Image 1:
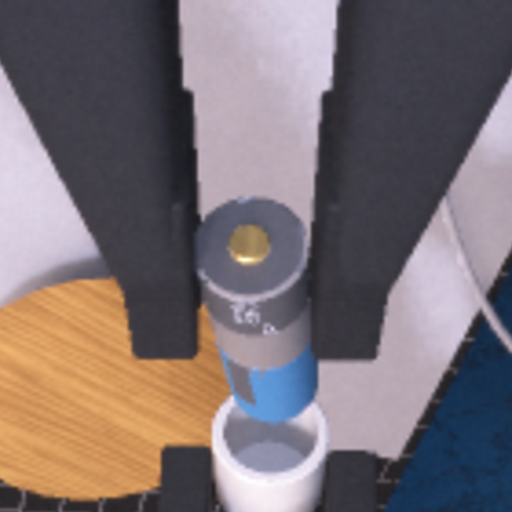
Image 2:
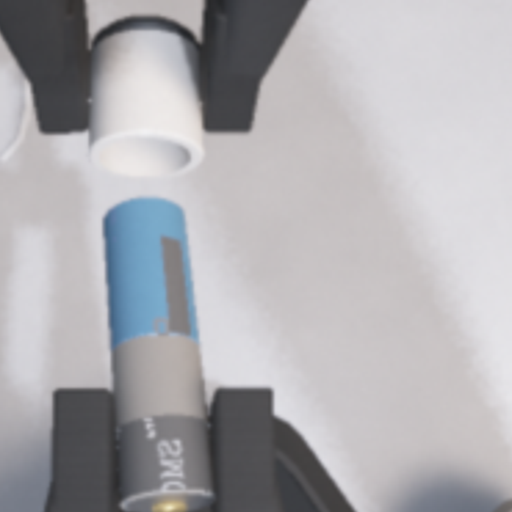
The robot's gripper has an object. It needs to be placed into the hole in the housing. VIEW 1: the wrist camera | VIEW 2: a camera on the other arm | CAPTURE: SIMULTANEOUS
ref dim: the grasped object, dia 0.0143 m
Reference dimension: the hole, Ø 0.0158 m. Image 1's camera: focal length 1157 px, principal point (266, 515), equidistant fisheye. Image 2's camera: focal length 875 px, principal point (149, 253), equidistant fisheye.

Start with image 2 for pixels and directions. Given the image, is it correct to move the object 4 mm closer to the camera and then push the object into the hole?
No. Tilt the object's rear end 4.1° left and 11.6° farther from the camera, pivoting on its tip. Then make that move, and guide it straight in.

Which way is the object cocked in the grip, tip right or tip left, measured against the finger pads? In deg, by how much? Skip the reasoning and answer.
Left, 4.5°
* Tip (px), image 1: (274, 381)
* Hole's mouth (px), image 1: (270, 431)
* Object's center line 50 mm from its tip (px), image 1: (249, 246)
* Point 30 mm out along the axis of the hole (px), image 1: (274, 334)
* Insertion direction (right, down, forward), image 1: [-0.01, 0.41, 0.91]
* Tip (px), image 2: (143, 218)
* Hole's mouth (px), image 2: (145, 158)
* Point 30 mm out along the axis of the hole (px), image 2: (146, 328)
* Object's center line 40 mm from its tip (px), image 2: (163, 441)
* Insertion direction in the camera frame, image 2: [0.00, -0.95, 0.32]
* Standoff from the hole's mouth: 9 mm
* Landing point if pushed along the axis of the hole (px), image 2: (143, 168)
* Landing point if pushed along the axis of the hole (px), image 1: (273, 409)

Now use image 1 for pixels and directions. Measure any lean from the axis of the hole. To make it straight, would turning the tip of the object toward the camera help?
Yes

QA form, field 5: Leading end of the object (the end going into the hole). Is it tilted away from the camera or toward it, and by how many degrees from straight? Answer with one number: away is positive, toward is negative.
11.6°

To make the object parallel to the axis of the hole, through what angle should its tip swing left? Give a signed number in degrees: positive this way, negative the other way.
4.1

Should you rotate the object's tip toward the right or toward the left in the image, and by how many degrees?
Toward the left, 4.1°
